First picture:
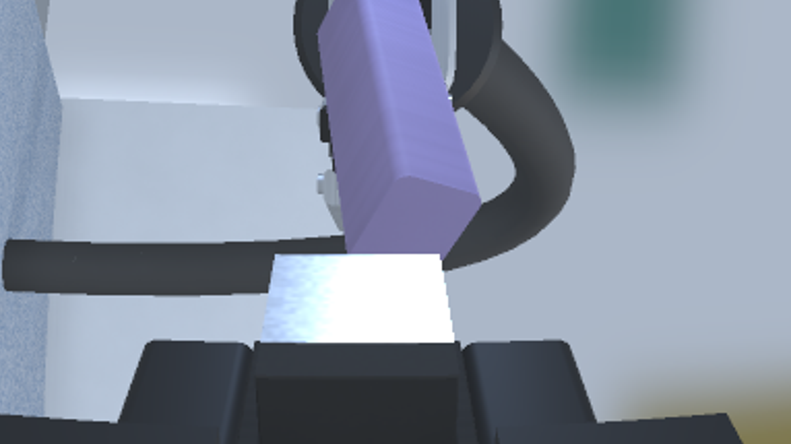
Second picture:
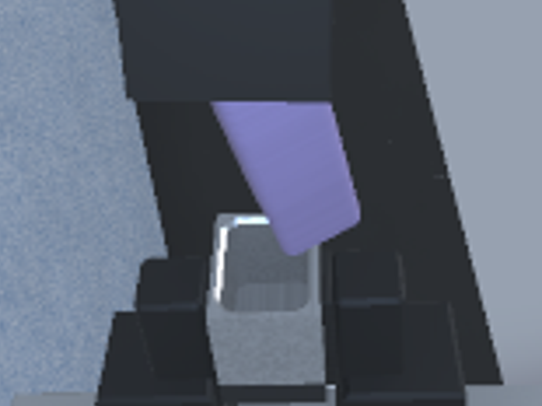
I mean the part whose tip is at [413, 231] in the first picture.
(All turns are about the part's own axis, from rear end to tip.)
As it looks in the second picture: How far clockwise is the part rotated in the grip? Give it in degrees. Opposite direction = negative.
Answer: -21
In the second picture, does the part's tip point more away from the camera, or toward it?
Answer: Away
